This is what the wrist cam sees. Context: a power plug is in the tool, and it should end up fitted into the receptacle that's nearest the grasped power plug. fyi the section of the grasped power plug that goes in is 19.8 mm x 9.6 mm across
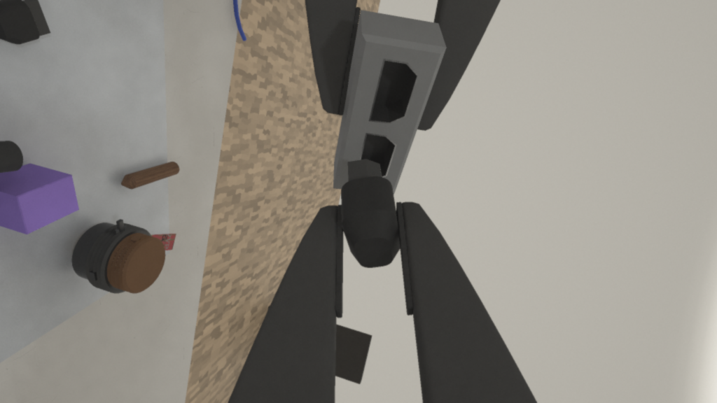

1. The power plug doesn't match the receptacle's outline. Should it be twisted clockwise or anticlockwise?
clockwise

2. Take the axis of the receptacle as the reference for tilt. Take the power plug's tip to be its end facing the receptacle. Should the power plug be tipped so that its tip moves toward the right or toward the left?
Its tip should move toward the right.

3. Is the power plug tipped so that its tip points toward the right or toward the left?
Its tip points toward the left.

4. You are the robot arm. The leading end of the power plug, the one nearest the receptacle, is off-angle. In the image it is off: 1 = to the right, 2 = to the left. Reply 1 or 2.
2

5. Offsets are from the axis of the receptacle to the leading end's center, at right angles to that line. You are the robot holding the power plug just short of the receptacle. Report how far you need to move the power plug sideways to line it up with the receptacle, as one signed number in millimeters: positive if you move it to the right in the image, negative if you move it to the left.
+3.1 mm

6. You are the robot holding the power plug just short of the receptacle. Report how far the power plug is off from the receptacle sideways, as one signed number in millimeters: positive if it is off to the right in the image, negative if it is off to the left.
-3.1 mm

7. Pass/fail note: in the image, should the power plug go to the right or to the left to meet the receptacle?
To the right
